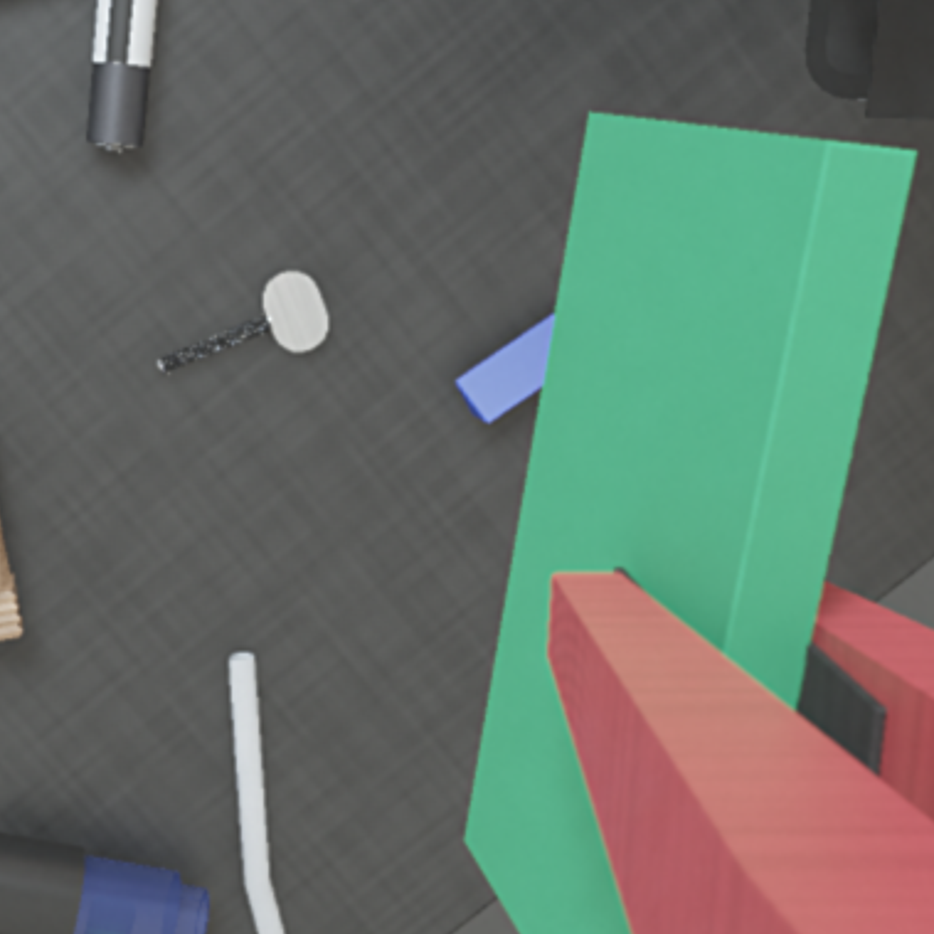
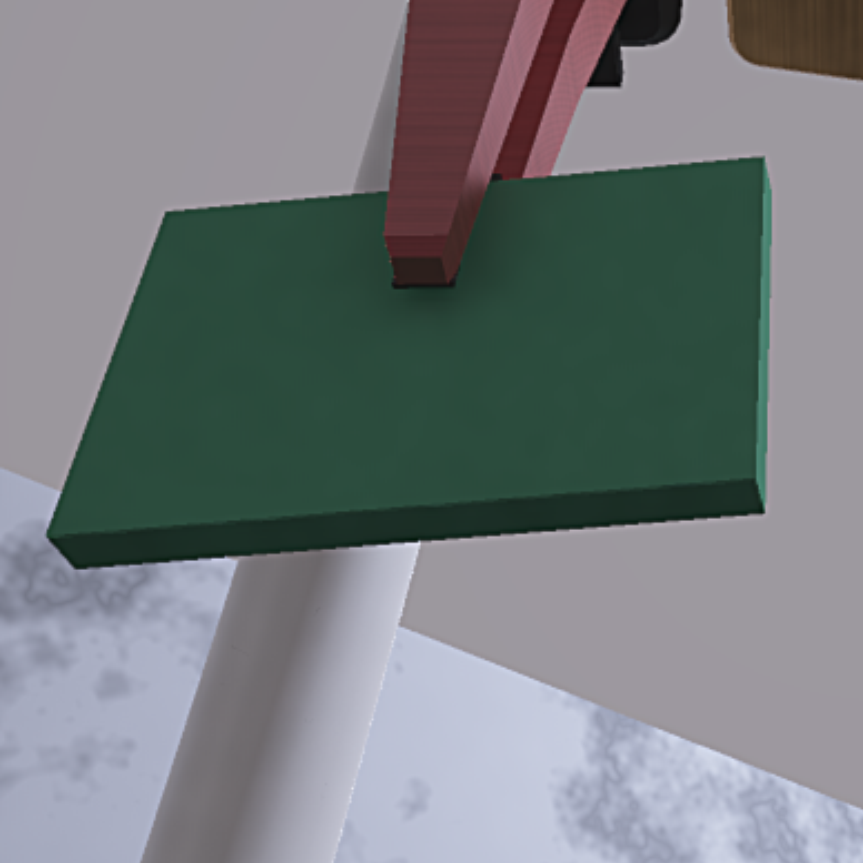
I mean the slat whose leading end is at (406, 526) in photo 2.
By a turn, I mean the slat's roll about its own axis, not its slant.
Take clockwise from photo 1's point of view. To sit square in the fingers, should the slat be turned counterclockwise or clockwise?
Counterclockwise

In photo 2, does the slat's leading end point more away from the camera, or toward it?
Toward

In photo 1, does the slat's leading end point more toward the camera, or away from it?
Away

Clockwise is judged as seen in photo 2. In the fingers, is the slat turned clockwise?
No

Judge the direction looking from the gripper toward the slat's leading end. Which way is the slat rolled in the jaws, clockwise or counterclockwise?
Clockwise

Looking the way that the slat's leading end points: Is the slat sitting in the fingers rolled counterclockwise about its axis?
No
